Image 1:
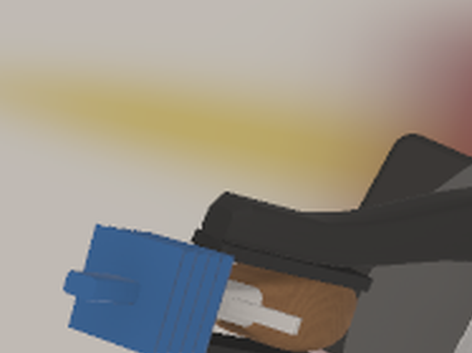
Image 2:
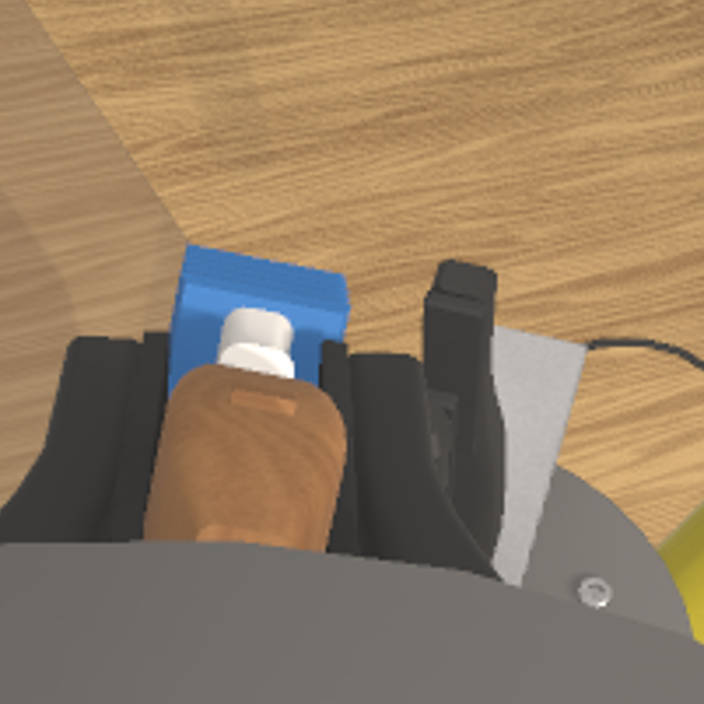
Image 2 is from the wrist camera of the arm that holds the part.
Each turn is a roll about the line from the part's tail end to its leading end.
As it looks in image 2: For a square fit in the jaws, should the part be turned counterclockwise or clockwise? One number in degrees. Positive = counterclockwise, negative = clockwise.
8.1
